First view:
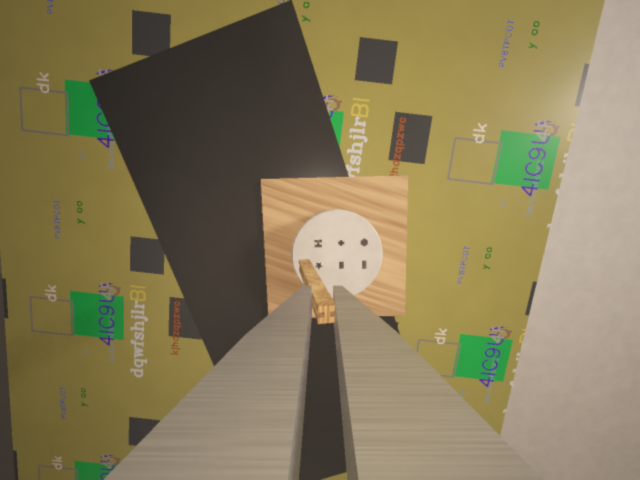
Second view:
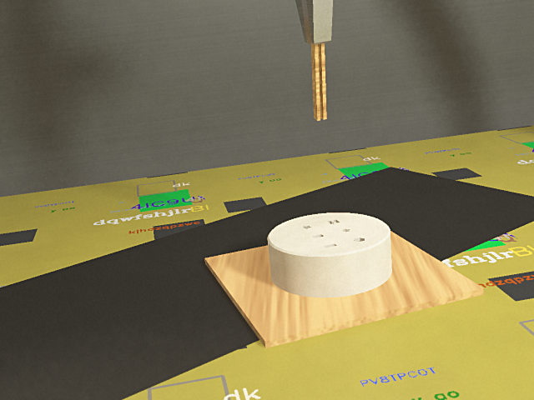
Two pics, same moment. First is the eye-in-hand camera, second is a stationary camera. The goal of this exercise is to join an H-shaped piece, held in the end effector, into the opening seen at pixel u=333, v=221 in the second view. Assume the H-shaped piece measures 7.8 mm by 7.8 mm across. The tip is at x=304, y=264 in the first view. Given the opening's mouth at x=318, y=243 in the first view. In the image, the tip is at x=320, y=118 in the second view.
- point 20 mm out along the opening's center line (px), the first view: x=317, y=246
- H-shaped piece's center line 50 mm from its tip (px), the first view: x=315, y=289
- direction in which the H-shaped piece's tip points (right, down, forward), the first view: [-0.18, -0.17, 0.97]
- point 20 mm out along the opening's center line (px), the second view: x=332, y=198
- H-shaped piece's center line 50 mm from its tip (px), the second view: x=318, y=56
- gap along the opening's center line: 84.7 mm
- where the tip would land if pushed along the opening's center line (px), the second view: x=327, y=219
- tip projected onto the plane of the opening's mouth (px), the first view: x=309, y=245
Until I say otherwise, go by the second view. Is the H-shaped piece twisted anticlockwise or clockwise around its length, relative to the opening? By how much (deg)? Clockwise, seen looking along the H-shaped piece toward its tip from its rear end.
Can't tell exactly from this view: somewhere between 20 deg clockwise and 12 deg anticlockwise. A closer look or another angle would help.
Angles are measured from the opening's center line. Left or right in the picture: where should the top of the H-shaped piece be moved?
Left
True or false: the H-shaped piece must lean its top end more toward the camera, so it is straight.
False
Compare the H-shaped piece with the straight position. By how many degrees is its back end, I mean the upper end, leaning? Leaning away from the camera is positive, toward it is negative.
-11°
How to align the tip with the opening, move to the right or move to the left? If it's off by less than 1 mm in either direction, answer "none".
right
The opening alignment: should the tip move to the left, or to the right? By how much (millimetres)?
right, 5.1 mm
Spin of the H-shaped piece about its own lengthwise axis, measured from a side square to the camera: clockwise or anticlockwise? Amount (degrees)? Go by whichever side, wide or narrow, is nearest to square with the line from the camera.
Can't tell exactly from this view: somewhere between 14 deg clockwise and 33 deg anticlockwise. A closer look or another angle would help.
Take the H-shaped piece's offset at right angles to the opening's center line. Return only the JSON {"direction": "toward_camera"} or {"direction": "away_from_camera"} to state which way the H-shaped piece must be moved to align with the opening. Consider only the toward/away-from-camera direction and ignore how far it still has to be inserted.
{"direction": "toward_camera"}
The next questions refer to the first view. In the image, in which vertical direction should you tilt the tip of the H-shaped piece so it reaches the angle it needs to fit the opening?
Down
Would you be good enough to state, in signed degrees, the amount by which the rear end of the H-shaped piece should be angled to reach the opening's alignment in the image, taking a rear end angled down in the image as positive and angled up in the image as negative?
-2°
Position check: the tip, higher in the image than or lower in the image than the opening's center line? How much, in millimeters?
lower, 2.1 mm
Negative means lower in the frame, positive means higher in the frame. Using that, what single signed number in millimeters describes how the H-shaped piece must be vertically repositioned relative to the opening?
+2.1 mm
